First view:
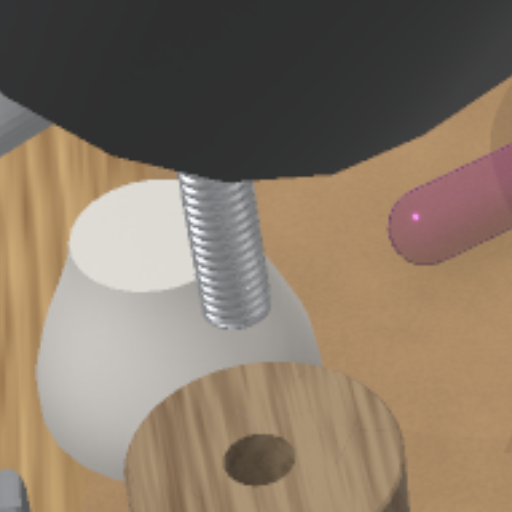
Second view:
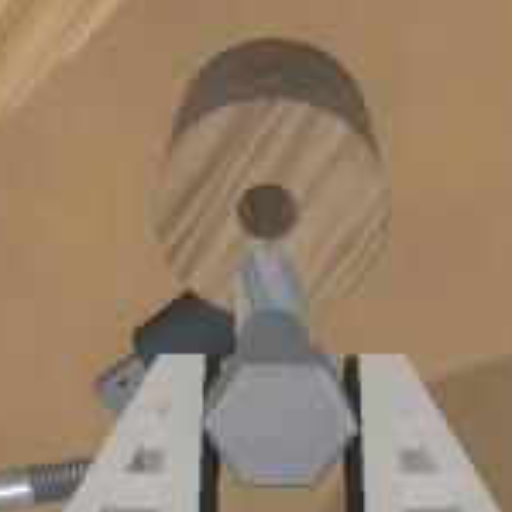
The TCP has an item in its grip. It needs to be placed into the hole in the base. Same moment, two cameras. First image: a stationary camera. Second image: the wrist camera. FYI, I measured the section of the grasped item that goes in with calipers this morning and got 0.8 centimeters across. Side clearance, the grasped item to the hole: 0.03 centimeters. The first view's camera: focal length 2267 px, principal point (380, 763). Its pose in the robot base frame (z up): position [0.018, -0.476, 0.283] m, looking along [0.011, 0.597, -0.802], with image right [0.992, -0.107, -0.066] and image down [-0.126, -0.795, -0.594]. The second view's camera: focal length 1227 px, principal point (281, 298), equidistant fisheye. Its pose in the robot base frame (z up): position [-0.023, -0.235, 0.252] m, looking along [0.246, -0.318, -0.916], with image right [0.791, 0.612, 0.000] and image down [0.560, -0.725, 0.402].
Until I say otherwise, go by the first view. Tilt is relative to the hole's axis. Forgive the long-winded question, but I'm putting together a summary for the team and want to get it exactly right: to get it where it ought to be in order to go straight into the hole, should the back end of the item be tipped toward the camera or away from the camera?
Toward

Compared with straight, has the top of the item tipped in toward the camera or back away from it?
It has tipped 4.9 degrees back away from the camera.
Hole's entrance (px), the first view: (259, 459)
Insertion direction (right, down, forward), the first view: [0.07, 0.59, 0.80]
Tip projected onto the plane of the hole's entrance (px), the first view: (260, 459)
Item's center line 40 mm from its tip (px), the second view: (279, 412)
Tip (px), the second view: (265, 277)
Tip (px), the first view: (237, 309)
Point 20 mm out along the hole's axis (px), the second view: (265, 264)
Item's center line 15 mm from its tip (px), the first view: (218, 195)
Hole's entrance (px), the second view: (267, 211)

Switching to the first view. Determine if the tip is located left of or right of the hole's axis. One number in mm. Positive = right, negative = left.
0

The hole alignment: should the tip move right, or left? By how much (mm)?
0 mm
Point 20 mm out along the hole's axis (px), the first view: (239, 335)
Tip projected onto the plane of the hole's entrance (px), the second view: (267, 212)

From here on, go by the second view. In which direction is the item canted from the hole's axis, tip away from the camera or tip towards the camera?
Away

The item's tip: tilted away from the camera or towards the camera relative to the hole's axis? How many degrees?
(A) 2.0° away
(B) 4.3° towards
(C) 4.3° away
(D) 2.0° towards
C
